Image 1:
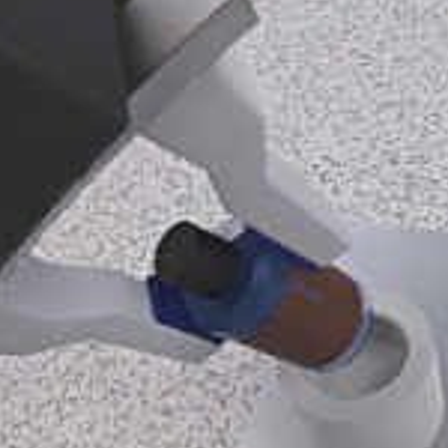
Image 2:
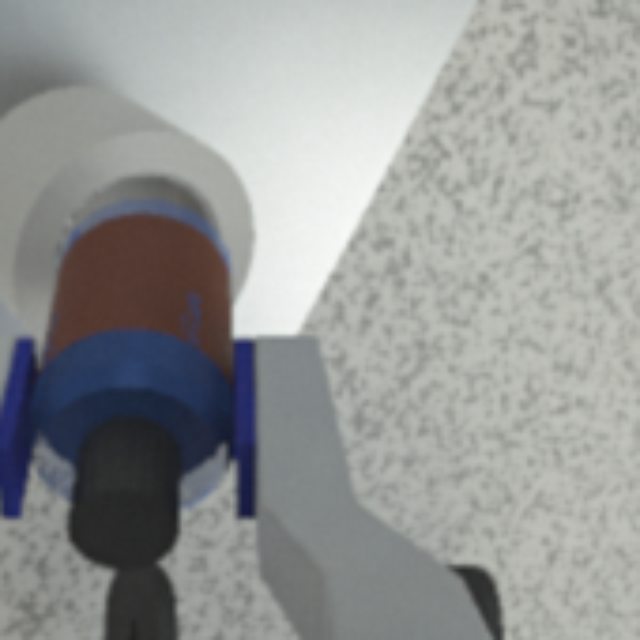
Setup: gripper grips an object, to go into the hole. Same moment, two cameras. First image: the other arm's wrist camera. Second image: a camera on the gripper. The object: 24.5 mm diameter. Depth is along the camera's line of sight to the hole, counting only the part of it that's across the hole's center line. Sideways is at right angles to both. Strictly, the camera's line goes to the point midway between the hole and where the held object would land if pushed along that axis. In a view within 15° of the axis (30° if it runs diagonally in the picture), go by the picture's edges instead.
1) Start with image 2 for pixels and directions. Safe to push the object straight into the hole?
No. Tilt the object's back end 26 degrees up in the image and 12 degrees away from the camera, pivoting on its leading end. Shift the object 3.9 mm away from the camera. Then slide it straight in.
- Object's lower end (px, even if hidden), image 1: (334, 325)
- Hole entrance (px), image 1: (353, 351)
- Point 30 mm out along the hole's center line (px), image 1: (328, 271)
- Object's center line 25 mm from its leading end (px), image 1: (267, 293)
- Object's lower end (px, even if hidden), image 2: (147, 264)
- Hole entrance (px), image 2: (140, 258)
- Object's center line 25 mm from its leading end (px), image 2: (137, 372)
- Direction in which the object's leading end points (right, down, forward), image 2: [0.00, -0.54, 0.84]
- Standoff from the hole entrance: 8.7 mm
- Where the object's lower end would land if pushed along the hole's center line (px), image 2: (123, 244)
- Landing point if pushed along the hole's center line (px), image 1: (341, 346)
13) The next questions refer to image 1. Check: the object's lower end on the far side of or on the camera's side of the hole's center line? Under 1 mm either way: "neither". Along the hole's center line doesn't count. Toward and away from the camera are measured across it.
Far side
